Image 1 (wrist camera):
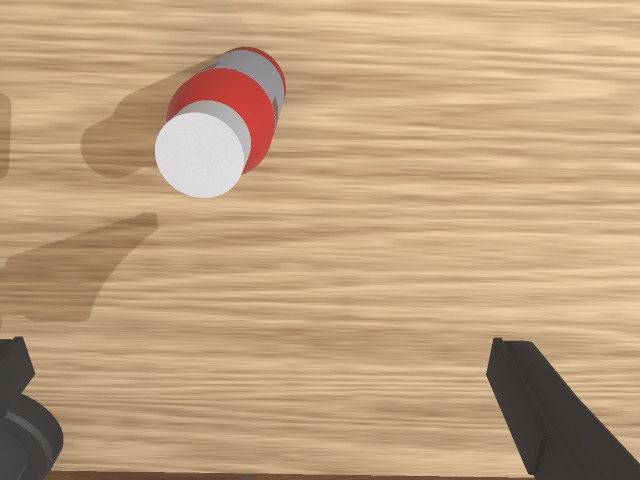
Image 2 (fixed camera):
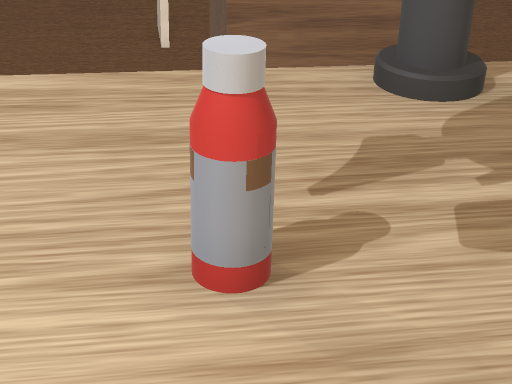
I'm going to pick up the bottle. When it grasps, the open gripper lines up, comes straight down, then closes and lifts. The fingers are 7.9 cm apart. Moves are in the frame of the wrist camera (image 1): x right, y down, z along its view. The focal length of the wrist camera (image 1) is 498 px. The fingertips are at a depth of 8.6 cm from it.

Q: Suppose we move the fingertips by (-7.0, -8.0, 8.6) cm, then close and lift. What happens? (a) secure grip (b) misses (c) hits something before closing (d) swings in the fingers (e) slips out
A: b

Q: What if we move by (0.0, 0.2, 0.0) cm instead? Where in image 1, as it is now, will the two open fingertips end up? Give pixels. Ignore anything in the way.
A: (30, 364) and (489, 365)

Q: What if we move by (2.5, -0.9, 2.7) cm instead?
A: (209, 288) and (559, 289)
